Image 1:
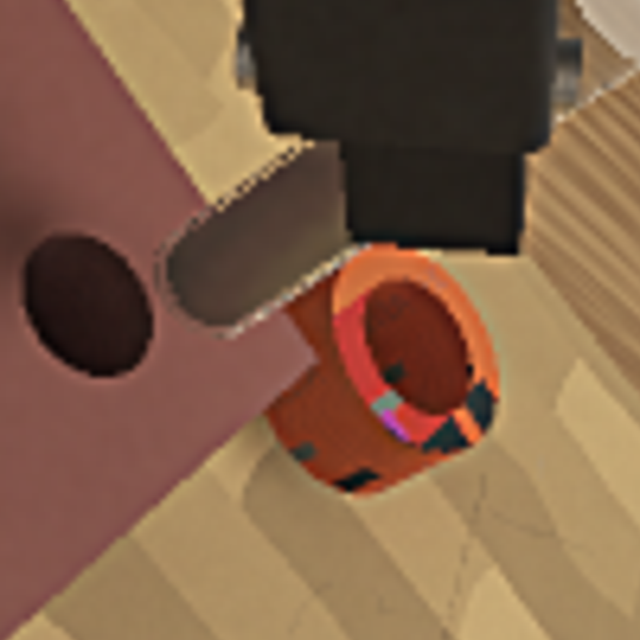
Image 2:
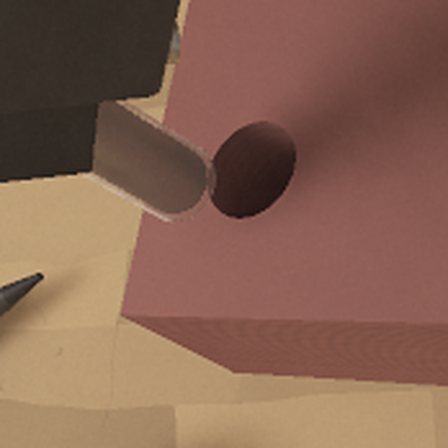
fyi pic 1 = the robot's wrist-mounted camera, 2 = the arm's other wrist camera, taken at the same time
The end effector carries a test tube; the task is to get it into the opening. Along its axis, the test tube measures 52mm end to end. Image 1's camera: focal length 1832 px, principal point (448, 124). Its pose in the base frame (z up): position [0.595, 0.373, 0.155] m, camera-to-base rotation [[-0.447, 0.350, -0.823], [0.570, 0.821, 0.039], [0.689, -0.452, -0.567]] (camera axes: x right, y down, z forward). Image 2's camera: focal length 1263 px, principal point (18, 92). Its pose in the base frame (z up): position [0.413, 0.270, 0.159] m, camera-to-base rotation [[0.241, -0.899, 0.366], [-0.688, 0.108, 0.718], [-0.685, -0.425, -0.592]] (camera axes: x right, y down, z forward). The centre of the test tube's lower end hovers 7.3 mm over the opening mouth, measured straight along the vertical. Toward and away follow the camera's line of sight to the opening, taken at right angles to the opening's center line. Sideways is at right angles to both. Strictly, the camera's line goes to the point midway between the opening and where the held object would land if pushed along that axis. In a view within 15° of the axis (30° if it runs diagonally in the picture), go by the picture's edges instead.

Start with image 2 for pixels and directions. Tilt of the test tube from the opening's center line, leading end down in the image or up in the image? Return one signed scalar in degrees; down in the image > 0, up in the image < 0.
-1
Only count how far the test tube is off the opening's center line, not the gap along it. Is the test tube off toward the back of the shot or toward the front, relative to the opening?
Toward the back
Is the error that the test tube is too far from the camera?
Yes
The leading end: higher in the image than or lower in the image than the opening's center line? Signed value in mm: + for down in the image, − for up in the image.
6.9
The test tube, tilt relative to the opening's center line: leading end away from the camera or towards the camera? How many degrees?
2° away
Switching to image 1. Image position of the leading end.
(197, 288)
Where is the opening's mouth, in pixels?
(88, 304)
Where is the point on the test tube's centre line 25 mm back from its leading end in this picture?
(377, 164)
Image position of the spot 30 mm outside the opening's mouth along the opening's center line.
(296, 162)
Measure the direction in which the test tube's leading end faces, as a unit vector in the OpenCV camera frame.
[-0.69, 0.47, 0.55]
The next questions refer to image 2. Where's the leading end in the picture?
(185, 186)
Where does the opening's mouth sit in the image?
(250, 169)
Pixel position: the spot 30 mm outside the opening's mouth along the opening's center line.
(112, 75)
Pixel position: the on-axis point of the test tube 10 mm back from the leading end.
(140, 159)
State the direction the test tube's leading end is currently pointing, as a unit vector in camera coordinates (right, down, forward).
[0.68, 0.40, 0.61]
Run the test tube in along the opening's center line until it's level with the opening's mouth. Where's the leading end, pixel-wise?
(217, 206)
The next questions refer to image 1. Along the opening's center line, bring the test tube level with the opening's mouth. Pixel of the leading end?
(150, 318)
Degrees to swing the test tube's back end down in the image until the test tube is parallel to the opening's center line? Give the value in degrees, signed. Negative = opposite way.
1
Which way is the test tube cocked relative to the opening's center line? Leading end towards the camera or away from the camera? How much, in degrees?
1° towards
